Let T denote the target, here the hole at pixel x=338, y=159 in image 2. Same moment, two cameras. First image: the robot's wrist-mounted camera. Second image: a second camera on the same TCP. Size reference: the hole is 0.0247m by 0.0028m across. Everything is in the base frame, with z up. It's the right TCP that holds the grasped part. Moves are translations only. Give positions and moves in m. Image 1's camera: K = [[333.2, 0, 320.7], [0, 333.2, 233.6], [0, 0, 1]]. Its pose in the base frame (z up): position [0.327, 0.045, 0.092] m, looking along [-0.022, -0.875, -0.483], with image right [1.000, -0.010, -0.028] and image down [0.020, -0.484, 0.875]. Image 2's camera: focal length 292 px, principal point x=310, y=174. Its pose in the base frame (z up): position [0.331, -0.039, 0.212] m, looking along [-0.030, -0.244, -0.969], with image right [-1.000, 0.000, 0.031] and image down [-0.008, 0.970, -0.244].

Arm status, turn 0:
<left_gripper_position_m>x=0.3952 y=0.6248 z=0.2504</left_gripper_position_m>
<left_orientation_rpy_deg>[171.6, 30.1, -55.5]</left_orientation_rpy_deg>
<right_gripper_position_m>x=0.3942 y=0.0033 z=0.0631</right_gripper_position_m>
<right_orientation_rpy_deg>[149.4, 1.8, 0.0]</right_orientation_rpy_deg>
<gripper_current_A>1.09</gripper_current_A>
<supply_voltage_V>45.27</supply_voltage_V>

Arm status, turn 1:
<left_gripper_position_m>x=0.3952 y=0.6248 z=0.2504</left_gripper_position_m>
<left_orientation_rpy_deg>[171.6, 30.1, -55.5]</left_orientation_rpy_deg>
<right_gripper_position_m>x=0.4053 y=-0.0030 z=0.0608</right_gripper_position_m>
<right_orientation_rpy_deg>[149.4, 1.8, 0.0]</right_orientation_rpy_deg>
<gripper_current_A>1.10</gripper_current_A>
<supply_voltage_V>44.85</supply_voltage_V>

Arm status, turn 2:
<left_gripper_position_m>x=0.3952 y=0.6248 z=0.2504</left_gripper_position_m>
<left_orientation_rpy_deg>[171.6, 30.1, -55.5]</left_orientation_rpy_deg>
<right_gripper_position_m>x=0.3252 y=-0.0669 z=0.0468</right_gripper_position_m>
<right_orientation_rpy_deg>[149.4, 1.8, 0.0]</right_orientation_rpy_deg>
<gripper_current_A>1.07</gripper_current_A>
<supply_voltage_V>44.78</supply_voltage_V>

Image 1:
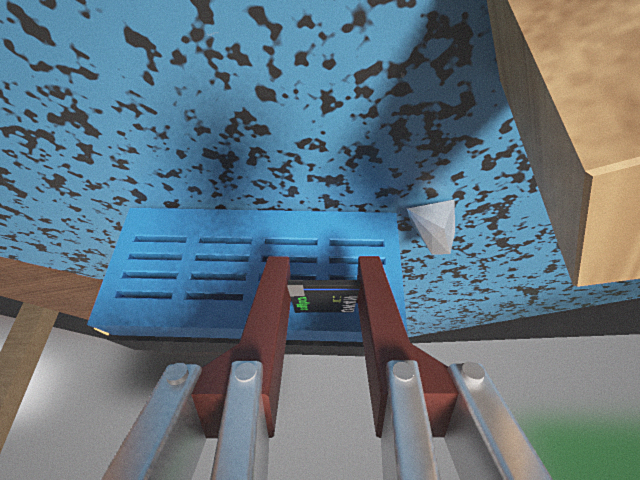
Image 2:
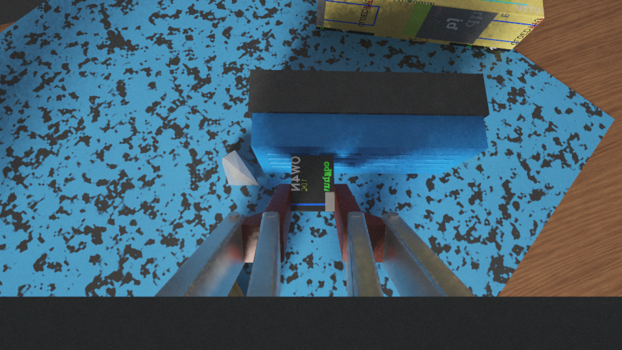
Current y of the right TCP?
-0.0669 m
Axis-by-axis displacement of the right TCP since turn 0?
x=-0.0690 y=-0.0702 z=-0.0163
